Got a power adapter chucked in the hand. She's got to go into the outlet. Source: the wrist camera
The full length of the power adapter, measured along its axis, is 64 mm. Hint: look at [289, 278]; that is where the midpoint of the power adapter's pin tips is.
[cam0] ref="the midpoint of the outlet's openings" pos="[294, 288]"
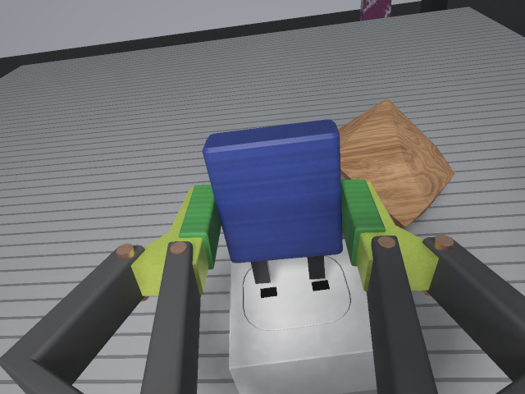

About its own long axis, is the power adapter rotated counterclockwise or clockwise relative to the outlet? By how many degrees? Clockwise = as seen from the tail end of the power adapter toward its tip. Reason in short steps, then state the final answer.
Across its tip, its midline runs from [255, 281] to [324, 275]
Matched to the outlet, that would run from [255, 283] to [324, 273]
So it's rolled about 4° clockwise
Answer: clockwise, 4°
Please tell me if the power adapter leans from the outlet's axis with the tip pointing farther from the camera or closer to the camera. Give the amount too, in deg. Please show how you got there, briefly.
If it were straight, the power adapter would be seen about 38° from end-on
It's seen about 44° from end-on
Its tail end leans 44 - 38 = 6° farther from the camera, so its tip points closer to the camera
Answer: closer, 6°
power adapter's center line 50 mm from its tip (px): [274, 172]
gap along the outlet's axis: 7.3 mm
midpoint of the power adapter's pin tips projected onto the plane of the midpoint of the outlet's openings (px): [291, 289]
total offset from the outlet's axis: 1.3 mm
